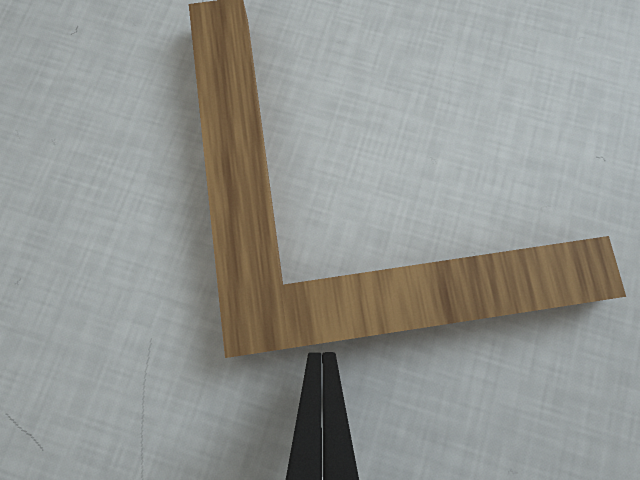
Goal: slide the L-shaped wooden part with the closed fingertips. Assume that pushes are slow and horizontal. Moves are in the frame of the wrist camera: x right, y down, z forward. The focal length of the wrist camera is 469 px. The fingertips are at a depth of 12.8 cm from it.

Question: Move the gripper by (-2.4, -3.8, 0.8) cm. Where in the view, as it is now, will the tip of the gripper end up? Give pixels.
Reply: (238, 235)

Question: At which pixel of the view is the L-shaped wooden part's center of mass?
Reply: (330, 223)

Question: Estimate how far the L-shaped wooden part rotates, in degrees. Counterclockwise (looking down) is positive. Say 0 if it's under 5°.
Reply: -23

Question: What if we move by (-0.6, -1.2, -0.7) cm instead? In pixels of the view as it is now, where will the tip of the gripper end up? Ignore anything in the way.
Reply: (300, 337)

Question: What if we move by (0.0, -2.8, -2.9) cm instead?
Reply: (322, 279)

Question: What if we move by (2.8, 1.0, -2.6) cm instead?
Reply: (450, 454)

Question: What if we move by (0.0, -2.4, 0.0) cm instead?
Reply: (323, 285)
